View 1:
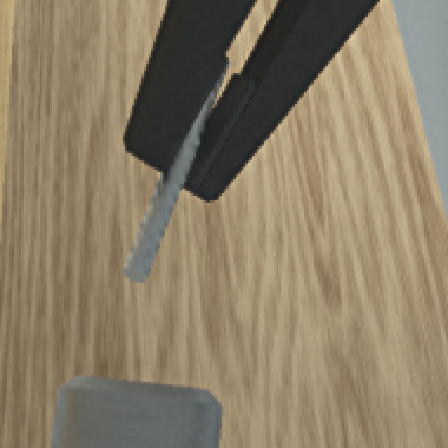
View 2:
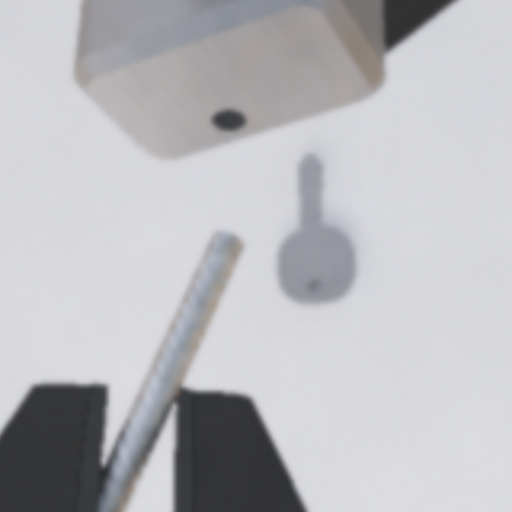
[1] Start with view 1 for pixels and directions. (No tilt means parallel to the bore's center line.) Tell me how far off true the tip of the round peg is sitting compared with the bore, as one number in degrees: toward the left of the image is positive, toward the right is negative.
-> 13°

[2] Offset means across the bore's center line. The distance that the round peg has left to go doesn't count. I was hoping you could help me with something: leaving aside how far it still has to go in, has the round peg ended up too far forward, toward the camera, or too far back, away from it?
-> forward

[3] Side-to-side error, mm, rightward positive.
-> 1.0 mm

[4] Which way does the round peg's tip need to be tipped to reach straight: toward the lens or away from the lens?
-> Away from the lens, by 15°.
